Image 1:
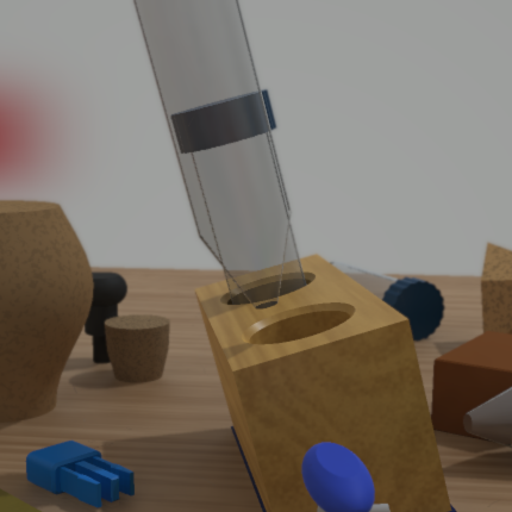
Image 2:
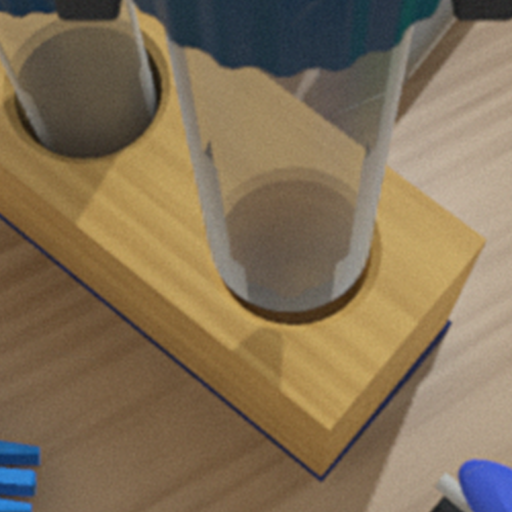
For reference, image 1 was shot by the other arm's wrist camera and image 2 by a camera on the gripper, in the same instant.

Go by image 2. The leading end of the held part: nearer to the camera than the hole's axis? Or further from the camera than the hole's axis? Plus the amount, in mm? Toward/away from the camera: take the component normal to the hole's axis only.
Nearer, 9.9 mm
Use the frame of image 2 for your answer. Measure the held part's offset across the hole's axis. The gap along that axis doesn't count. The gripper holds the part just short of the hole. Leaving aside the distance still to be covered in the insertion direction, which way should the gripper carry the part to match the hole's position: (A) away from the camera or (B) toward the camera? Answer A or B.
A
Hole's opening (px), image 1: (297, 322)
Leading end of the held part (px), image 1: (266, 305)
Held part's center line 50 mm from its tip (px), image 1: (220, 130)
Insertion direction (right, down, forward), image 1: [0.25, 0.93, 0.26]
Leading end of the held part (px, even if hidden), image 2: (289, 281)
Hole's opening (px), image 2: (293, 247)
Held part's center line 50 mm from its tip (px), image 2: (289, 165)
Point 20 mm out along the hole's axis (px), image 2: (294, 208)
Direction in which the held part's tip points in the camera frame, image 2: [0.00, 0.30, 0.95]
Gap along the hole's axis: 9.1 mm
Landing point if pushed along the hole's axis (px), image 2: (289, 296)
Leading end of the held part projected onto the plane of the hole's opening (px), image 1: (274, 335)
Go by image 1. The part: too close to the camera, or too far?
Too close
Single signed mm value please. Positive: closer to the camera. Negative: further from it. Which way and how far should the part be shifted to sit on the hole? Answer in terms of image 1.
-6.6
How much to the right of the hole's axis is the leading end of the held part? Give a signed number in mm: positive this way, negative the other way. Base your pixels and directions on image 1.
-7.4
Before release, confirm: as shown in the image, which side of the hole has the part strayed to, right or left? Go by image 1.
Left
